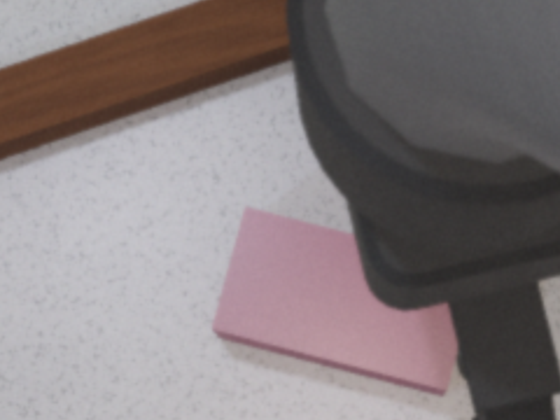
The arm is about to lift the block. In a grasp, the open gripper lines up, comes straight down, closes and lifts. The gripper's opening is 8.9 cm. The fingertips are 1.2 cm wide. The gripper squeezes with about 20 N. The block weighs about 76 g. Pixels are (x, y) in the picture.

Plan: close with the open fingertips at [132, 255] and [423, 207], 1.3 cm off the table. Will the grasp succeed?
No.
